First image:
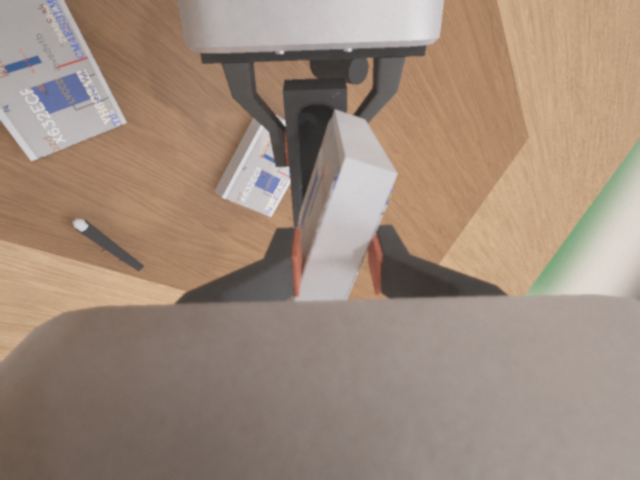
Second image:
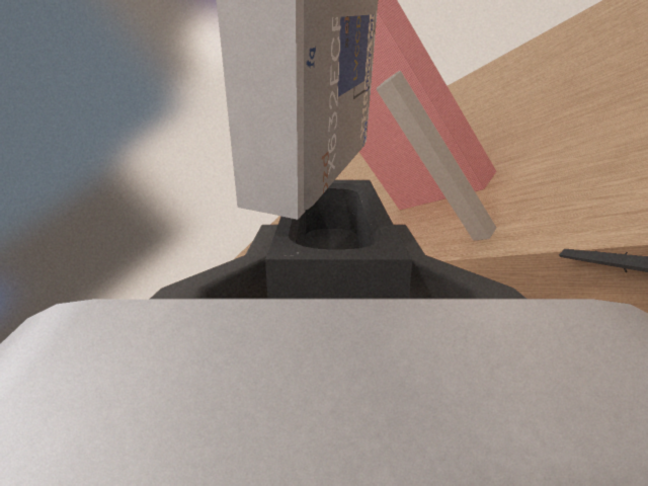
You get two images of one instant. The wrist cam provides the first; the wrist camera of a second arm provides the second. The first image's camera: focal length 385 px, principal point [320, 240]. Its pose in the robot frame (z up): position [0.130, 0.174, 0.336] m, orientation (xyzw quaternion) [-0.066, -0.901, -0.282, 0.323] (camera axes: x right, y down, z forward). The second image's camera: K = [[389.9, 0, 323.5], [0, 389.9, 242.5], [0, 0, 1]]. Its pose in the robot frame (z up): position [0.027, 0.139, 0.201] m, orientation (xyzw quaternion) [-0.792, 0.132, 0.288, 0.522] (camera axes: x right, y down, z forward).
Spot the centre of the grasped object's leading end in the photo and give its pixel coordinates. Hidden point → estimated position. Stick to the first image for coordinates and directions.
[329, 175]
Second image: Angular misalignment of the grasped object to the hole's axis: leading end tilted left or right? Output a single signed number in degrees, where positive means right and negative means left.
-1
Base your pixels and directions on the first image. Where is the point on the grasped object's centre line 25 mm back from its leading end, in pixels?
[330, 190]
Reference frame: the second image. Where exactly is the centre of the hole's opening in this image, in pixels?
[333, 207]
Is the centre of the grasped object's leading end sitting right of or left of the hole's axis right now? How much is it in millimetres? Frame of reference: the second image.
5.8 mm left
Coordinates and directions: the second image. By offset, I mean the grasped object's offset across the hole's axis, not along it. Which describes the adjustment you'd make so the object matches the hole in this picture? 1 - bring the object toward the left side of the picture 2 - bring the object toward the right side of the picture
2
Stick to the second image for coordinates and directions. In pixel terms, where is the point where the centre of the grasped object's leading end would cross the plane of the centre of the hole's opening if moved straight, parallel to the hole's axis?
[315, 208]
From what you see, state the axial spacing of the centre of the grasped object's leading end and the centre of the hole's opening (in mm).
13.7
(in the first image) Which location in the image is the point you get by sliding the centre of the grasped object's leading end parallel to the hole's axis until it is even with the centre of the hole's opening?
[328, 164]
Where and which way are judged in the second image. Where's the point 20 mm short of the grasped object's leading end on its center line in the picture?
[316, 102]
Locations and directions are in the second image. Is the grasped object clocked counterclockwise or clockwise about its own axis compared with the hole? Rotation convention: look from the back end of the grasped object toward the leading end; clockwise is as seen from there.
Clockwise
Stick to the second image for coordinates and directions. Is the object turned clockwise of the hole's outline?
Yes.
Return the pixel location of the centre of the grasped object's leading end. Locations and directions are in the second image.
[315, 167]
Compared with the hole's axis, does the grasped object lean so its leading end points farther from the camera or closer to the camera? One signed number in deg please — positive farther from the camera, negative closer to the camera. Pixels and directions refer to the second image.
11
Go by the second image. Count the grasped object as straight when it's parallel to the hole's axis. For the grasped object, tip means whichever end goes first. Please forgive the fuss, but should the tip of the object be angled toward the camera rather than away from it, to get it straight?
Yes
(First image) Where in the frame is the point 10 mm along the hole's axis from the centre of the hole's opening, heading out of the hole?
[318, 174]
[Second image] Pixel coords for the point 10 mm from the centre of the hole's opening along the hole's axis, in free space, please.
[333, 177]
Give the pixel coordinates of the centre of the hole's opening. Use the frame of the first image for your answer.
[318, 166]
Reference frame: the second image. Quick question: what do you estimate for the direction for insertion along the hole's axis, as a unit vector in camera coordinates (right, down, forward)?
[0.00, 0.93, 0.36]
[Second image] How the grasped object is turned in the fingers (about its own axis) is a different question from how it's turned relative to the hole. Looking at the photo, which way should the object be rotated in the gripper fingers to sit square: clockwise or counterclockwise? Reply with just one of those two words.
counterclockwise
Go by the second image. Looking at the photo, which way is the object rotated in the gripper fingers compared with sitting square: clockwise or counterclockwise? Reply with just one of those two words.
clockwise
